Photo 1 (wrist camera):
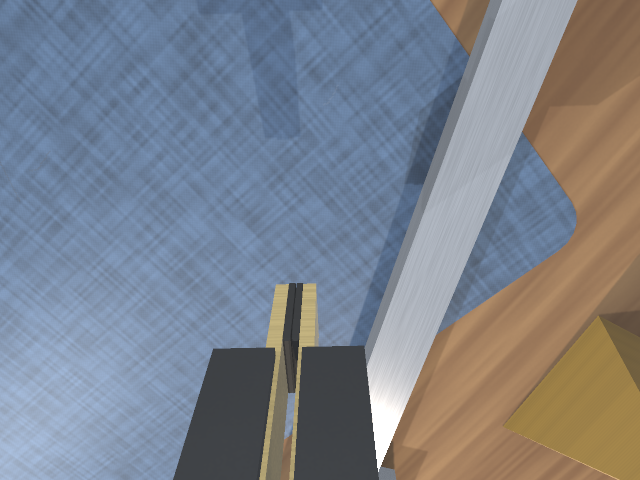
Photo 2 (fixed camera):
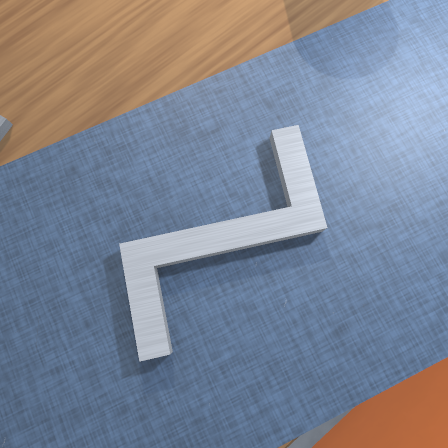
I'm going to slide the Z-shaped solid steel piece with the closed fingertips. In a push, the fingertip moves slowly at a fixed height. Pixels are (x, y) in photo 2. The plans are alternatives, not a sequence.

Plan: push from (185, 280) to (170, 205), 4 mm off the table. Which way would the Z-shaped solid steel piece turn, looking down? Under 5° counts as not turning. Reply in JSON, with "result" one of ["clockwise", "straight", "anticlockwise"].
{"result": "clockwise"}

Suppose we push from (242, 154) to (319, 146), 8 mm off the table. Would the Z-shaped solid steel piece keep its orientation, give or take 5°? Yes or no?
No

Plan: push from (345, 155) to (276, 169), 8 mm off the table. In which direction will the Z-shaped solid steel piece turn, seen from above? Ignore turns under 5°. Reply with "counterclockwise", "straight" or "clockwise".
counterclockwise

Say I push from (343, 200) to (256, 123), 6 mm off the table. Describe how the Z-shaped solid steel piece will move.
It slides, and turns counterclockwise by about 20° (seen from above).

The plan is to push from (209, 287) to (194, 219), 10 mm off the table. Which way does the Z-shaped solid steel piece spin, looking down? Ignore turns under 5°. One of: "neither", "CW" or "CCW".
CW

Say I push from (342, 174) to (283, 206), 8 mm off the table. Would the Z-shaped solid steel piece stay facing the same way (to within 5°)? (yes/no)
yes

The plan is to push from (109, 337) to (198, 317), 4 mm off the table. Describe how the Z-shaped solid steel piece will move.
It slides, and turns counterclockwise by about 15° (seen from above).

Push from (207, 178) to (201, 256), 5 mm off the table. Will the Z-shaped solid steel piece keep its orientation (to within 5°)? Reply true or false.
false

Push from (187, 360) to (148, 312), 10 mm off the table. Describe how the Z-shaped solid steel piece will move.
It slides, and turns clockwise by about 10° (seen from above).

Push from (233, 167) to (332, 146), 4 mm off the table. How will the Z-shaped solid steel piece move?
It slides, and turns clockwise by about 20° (seen from above).
